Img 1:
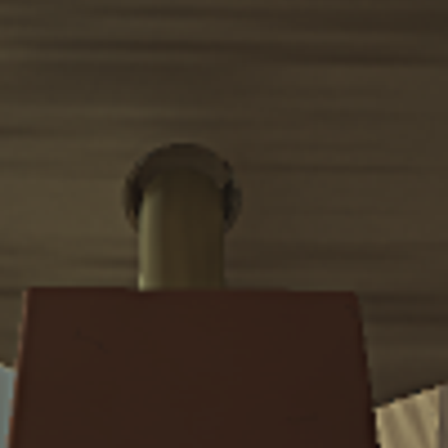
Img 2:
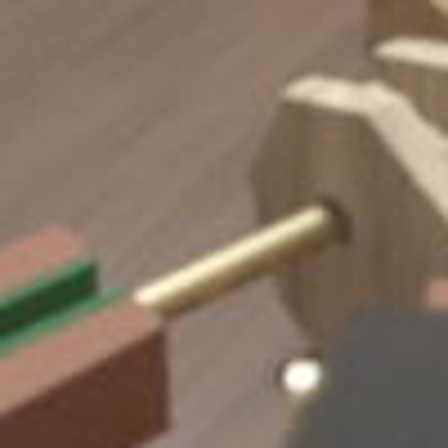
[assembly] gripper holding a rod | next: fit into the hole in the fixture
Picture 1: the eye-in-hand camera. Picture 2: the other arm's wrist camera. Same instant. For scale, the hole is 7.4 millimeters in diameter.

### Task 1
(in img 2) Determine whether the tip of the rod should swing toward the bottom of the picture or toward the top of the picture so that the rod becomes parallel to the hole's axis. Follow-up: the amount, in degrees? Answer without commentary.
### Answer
0 degrees
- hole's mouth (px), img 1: (182, 197)
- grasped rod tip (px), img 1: (182, 204)
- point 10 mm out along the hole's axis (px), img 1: (182, 263)
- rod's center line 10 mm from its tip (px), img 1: (182, 271)
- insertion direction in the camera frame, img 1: [0.00, -0.28, 0.96]
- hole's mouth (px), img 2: (333, 222)
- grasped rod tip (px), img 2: (331, 221)
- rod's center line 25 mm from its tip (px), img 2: (184, 291)
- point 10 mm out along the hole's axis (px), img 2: (276, 250)
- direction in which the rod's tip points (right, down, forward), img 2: [0.73, -0.35, 0.58]
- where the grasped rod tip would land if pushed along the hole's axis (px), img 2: (332, 220)
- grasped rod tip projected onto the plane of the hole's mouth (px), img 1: (182, 203)
